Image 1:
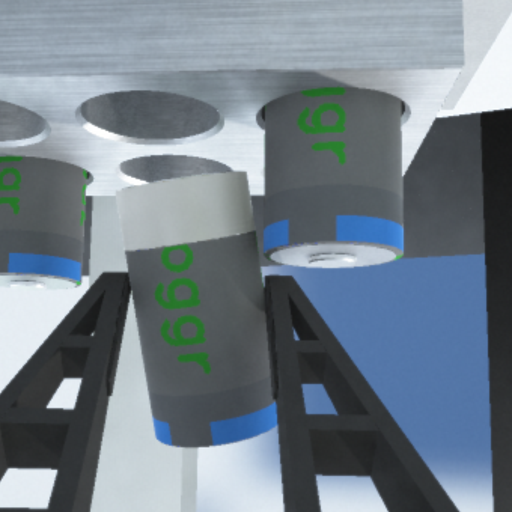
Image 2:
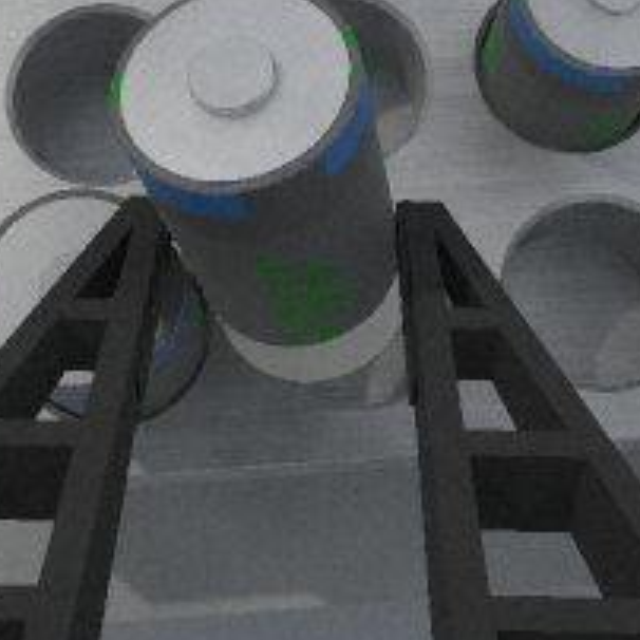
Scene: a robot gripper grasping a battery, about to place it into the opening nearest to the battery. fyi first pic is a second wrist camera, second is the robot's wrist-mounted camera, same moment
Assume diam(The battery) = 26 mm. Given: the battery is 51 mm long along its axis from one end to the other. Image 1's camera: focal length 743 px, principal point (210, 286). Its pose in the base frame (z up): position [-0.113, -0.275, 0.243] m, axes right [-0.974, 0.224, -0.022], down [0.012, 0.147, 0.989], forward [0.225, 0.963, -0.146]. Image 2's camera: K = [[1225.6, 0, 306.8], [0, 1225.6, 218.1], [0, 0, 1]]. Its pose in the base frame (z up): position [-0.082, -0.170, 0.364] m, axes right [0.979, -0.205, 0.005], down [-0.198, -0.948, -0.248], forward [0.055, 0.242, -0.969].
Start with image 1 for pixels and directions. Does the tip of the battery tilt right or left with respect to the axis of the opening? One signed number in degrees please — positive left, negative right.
11

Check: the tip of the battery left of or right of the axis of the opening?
Right

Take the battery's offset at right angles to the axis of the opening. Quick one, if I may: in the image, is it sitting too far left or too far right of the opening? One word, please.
right

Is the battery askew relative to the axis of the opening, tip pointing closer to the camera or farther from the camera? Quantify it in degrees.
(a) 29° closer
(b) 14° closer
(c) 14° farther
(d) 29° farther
b

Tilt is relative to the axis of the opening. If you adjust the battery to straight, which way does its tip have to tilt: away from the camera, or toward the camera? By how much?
Away from the camera, 14 degrees

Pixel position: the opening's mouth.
(150, 120)

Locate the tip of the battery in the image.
(180, 180)

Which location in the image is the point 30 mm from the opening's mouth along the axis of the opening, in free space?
(145, 269)

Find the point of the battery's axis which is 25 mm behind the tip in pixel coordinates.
(200, 305)

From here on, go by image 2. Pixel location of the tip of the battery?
(313, 292)

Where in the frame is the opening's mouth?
(356, 308)

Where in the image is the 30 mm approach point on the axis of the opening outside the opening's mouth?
(367, 264)

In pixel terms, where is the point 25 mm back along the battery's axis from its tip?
(279, 201)

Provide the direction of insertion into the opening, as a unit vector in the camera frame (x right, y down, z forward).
[0.00, 0.25, 0.97]

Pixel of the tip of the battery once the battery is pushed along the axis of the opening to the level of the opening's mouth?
(312, 307)

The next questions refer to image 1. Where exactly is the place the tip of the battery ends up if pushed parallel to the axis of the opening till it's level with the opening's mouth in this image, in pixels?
(182, 121)

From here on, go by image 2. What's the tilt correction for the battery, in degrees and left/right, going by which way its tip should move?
10° left

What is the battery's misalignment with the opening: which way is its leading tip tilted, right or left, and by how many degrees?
Right, 10 degrees
